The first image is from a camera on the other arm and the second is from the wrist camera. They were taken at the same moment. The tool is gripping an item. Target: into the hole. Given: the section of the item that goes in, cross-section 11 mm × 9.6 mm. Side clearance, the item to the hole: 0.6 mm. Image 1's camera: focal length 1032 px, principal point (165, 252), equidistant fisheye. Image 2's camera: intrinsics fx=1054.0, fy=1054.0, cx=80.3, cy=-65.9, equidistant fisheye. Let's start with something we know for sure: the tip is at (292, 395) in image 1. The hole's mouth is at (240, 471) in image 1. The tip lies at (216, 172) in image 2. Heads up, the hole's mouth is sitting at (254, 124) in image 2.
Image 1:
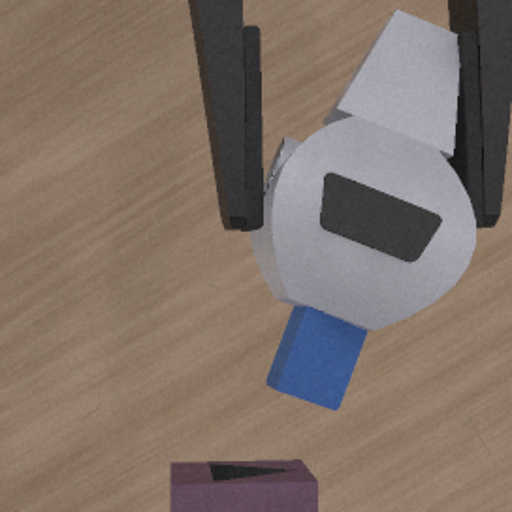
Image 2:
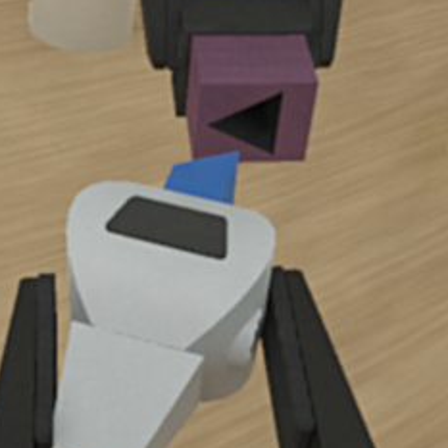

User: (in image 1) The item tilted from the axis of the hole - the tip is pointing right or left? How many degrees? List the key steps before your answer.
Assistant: Tip at (292, 395)
50 mm back along its center line: (418, 43)
If it were straight, that would be at (285, 13)
The difference has a component of 133.8 px right
At about 7.44 px/mm, that's 133.8 / 7.44 = 18.0 mm
Its rear end leans asin(18.0 / 50) = 21° that way, so its tip points left
So: left, 21°
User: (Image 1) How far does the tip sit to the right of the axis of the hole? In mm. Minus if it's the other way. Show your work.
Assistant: Tip at (292, 395), hole at (240, 471)
Gap along the axis ≈ 9.7 mm
Pushed straight in, it lands at (292, 469)
Its miss has a component of 52.6 px right
Scale that way ≈ 7.74 px/mm
Offset = 52.6 / 7.74 = 6.8 mm
So: 6.8
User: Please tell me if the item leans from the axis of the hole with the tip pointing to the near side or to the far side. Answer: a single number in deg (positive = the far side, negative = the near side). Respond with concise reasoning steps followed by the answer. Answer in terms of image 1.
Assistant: If it were straight, the item would be seen about 84° from end-on
It's seen about 89° from end-on
Its rear end leans 89 - 84 = 5° to the far side, so its tip points to the near side
So: -5
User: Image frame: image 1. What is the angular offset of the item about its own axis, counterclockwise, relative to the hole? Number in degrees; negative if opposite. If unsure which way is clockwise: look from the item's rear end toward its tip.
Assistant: 1
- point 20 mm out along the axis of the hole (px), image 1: (239, 316)
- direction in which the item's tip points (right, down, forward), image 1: [-0.35, 0.93, -0.06]
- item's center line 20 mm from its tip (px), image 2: (175, 272)
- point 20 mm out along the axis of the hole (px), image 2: (274, 217)
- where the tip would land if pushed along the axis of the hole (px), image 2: (209, 129)
